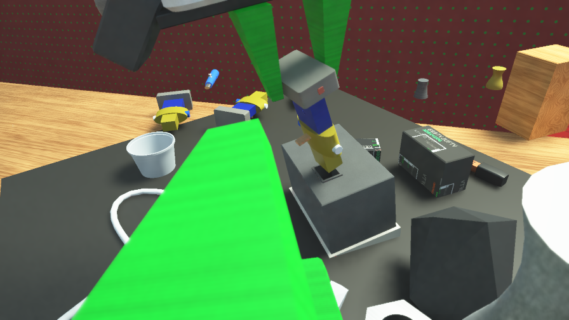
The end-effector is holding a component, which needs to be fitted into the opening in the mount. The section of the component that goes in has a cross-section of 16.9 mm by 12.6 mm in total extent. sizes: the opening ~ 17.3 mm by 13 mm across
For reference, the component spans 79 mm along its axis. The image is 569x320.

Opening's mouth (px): [326, 170]
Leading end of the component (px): [329, 162]
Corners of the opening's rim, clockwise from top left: [313, 167], [329, 161], [339, 173], [323, 180]
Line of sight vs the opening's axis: 52°
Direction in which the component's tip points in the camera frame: [0.31, 0.68, 0.66]
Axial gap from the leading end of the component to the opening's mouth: 6 mm
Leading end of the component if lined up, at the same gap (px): [325, 164]
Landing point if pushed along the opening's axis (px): [330, 169]
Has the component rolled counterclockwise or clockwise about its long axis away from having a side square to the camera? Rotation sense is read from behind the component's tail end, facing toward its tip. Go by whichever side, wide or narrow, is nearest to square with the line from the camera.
Counterclockwise
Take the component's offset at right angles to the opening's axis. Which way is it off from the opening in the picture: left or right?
Right
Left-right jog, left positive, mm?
3 mm
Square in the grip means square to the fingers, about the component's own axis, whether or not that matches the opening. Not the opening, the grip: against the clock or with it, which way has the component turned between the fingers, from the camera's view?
against
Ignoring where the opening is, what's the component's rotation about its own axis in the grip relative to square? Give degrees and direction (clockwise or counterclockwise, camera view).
10° counterclockwise
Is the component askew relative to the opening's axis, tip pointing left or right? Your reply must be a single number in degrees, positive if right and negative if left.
7
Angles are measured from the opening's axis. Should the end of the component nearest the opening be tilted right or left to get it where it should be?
left
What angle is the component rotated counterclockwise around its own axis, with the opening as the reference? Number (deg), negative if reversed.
9
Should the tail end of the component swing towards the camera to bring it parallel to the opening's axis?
No
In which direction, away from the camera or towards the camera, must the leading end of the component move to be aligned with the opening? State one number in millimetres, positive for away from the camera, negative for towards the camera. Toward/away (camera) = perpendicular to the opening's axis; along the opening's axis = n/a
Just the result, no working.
-1
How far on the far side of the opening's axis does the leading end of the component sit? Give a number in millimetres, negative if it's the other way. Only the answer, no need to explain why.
1
